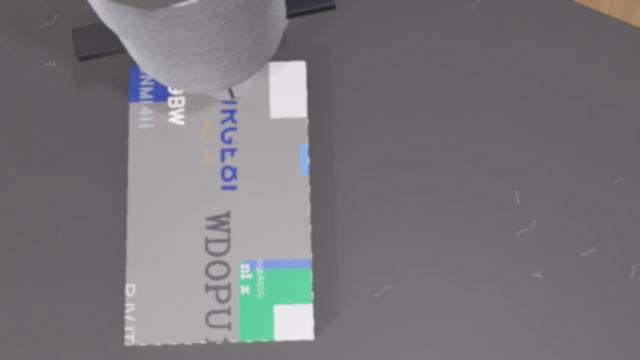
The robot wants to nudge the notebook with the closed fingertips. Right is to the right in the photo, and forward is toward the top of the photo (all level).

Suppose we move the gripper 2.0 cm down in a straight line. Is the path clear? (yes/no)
no
